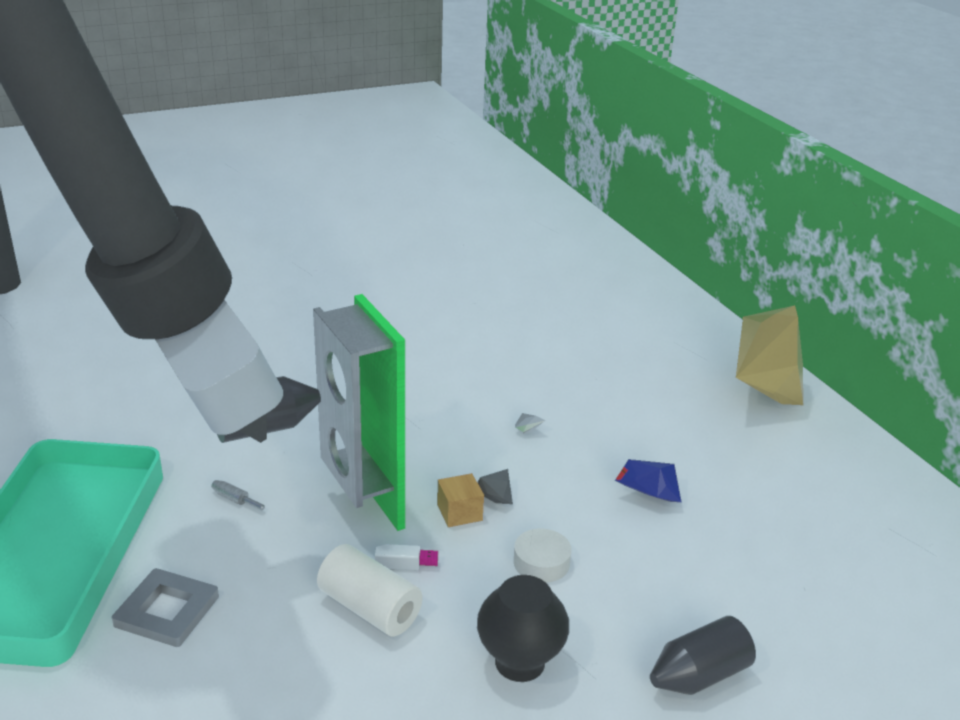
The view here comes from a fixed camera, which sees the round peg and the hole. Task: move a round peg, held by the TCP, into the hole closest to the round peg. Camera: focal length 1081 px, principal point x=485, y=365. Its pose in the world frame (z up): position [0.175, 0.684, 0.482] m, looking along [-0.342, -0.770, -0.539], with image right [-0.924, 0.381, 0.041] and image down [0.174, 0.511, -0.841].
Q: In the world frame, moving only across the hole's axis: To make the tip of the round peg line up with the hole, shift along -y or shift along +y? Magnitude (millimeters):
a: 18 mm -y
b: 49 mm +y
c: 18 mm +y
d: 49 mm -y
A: a
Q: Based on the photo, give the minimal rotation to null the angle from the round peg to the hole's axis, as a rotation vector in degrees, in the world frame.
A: [0, 2, 3]
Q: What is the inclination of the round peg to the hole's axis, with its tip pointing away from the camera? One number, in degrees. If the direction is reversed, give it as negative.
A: -1
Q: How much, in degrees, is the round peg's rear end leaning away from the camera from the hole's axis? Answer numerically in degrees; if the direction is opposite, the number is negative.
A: 1
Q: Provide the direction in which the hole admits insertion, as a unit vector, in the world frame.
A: [-0.99, -0.12, 0.00]
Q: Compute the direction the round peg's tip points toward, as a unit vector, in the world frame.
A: [-1.00, -0.08, -0.04]
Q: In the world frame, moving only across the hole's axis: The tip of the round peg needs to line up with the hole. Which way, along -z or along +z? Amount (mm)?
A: -z, 3 mm
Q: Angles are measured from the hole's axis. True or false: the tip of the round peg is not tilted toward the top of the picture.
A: True
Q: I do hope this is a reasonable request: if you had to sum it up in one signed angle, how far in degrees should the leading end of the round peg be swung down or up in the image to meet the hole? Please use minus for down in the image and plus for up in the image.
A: +3°
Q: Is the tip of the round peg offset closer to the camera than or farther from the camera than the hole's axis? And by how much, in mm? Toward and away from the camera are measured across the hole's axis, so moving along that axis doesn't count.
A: Closer, 16 mm
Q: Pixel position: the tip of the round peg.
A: x=318, y=395
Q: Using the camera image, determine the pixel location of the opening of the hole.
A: x=335, y=377
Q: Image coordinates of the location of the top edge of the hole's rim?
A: x=328, y=352
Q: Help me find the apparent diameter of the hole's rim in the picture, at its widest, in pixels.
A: 52 px
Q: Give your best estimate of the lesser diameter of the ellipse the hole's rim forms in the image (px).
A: 16 px
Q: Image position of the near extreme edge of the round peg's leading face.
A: x=320, y=395
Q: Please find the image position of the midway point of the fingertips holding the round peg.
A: x=249, y=419
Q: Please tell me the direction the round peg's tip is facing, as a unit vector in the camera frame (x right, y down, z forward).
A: [0.89, -0.18, 0.42]
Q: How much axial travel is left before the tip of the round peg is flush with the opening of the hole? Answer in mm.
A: 18 mm
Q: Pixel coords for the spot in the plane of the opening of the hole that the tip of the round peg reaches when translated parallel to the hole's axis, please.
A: x=346, y=388
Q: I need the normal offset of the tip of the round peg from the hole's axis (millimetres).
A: 18 mm
